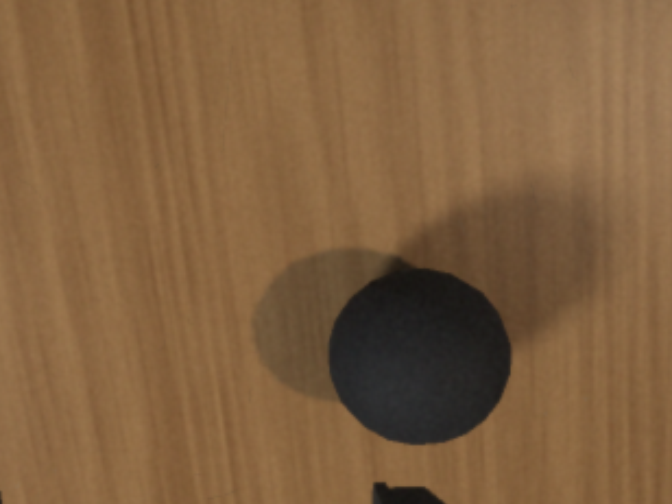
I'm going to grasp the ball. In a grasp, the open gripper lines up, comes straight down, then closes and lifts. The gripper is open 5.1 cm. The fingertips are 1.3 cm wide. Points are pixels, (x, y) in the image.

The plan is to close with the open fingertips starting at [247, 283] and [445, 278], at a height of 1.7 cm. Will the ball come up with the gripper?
No
